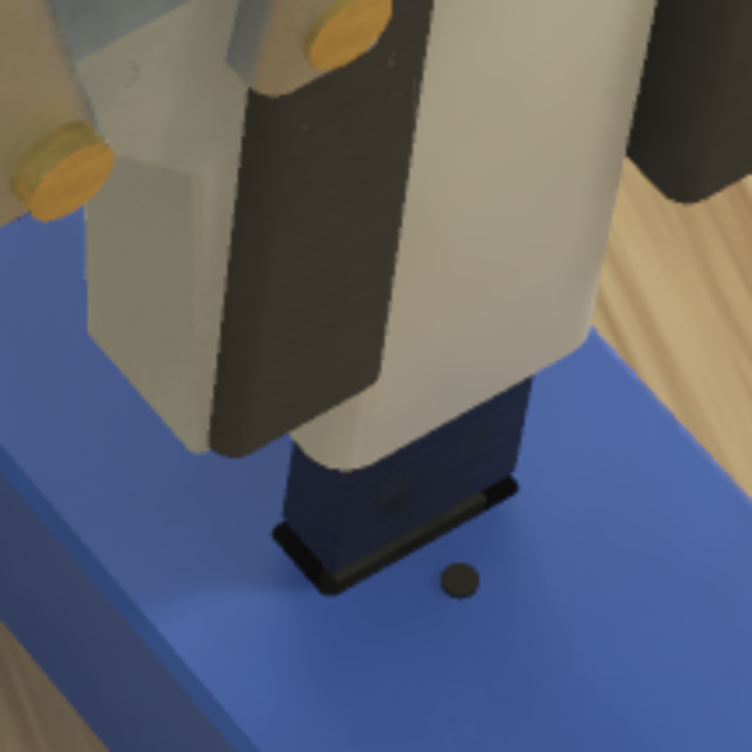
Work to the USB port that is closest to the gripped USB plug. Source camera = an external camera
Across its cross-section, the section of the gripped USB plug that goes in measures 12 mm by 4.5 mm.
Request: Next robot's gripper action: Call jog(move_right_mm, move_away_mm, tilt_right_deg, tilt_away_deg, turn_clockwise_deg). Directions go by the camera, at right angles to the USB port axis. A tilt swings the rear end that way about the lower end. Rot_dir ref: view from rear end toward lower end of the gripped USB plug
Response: jog(0.0, 0.0, 0, 0, 0)
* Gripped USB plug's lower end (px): (398, 494)
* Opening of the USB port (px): (395, 510)
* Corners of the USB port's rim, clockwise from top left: (266, 530), (462, 420), (524, 489), (326, 601)
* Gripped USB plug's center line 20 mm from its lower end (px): (437, 266)
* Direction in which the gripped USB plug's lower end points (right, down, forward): [0.03, 0.59, 0.81]
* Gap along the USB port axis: 1.5 mm
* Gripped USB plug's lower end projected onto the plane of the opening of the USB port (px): (395, 510)
